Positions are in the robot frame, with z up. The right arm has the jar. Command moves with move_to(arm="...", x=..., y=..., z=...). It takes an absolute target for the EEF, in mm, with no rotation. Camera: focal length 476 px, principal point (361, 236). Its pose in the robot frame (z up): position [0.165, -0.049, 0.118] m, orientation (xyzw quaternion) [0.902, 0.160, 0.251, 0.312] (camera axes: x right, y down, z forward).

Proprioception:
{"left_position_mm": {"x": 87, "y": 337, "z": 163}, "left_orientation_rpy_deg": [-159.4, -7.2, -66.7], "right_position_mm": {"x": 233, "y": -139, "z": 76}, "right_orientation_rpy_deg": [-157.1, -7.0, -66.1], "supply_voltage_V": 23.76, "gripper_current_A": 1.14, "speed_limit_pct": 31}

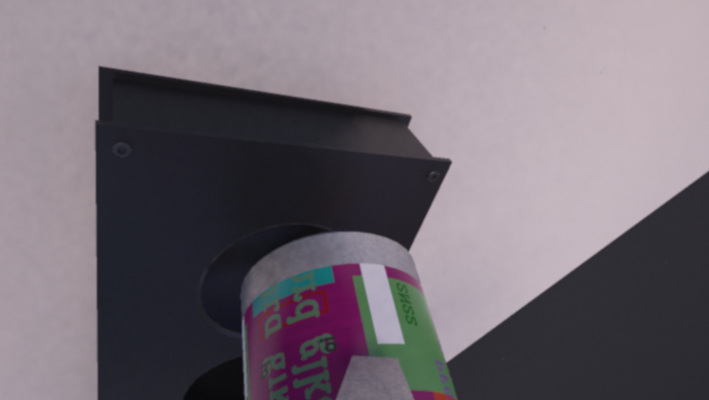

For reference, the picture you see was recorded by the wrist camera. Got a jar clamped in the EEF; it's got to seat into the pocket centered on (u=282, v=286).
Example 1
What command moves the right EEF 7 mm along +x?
move_to(arm="right", x=240, y=-139, z=76)
